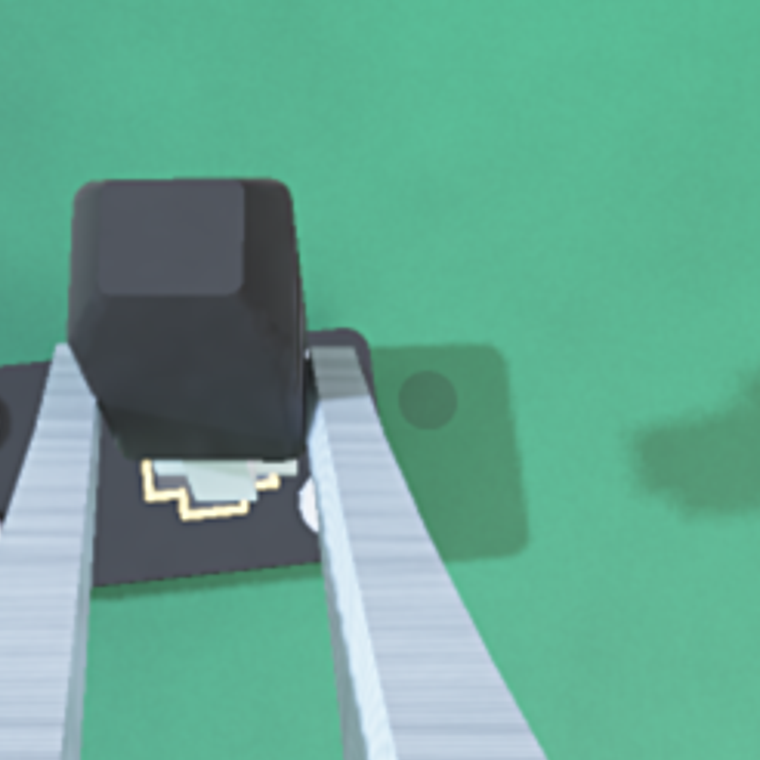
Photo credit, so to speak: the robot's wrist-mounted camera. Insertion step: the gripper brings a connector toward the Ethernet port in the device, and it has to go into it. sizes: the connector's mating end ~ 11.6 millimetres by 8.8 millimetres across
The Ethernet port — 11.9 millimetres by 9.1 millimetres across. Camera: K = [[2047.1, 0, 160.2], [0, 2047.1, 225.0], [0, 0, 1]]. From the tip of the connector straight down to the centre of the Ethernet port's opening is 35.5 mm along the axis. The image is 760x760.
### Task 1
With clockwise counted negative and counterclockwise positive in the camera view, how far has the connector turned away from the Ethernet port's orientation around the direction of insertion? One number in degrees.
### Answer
-6.9°
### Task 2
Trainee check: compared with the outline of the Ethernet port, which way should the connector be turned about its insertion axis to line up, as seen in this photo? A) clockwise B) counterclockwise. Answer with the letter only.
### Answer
B
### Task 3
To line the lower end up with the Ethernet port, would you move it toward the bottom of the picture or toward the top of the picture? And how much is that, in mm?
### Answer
Up, 1.1 mm
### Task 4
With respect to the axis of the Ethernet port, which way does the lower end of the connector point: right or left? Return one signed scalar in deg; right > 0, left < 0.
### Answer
3.7
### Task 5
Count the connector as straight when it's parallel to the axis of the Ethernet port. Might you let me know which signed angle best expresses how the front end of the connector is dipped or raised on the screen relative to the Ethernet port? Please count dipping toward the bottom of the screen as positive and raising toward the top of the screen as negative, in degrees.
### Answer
+10.5°
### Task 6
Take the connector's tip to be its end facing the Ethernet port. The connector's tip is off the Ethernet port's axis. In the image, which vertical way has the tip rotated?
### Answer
Down
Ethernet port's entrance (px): [208, 452]
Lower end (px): [227, 435]
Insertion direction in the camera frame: [0.04, 0.18, 0.98]
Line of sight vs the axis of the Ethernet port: 4.1°
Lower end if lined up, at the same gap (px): [200, 423]
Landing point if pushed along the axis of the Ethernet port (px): [230, 463]
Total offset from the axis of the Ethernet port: 2.5 mm
